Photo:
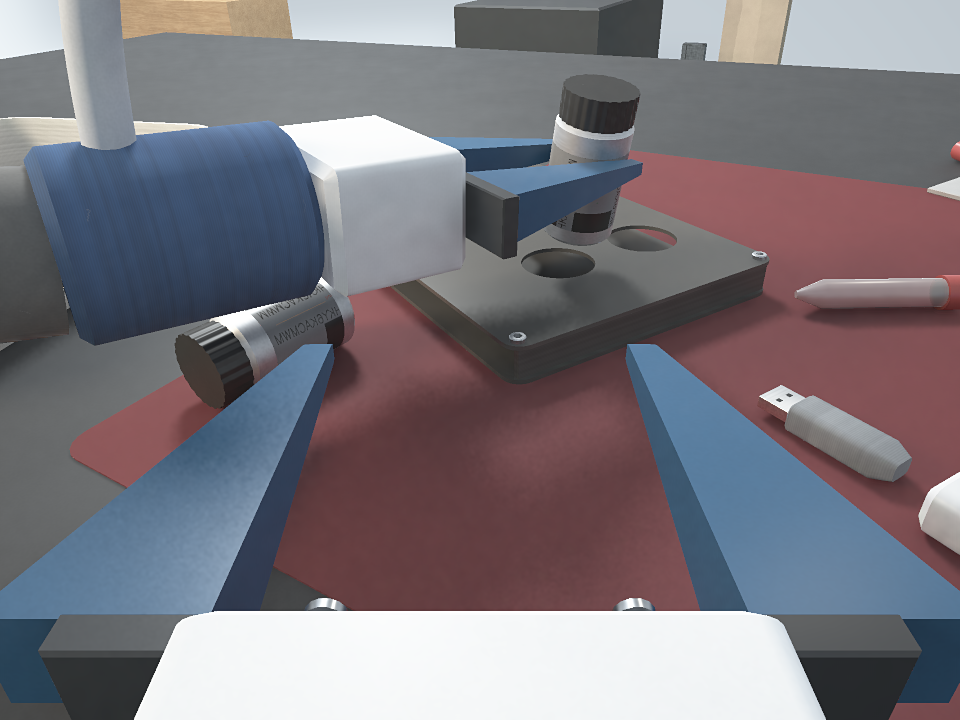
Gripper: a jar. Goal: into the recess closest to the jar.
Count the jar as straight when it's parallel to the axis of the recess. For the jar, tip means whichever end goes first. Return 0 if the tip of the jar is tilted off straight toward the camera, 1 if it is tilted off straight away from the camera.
1
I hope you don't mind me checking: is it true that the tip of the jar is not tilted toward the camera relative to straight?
Yes
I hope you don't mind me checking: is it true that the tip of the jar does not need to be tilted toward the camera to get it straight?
No
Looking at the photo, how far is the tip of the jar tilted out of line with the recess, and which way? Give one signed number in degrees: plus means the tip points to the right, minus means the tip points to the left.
-7°
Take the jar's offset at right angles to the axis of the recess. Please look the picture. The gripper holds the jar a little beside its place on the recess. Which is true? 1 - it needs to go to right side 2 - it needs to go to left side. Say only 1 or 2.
2
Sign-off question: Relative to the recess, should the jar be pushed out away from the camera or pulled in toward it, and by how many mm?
Out away from the camera, 2 mm
